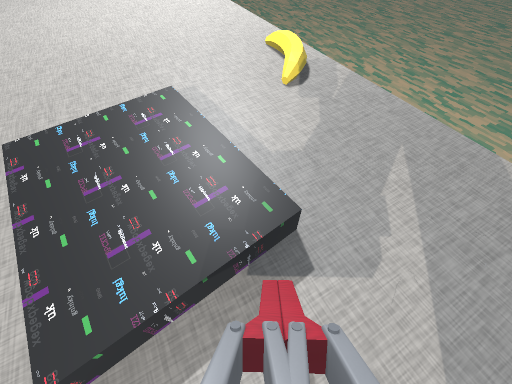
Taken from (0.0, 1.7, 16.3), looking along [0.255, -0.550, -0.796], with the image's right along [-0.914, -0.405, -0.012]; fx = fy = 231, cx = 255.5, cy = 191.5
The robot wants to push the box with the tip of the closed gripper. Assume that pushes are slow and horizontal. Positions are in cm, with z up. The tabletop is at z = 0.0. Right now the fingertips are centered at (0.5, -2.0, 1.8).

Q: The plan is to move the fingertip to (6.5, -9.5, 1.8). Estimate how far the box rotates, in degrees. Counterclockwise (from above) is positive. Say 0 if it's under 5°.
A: 23

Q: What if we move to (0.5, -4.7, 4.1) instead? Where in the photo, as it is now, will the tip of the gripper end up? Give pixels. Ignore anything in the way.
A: (296, 236)

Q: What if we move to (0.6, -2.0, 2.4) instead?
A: (275, 288)
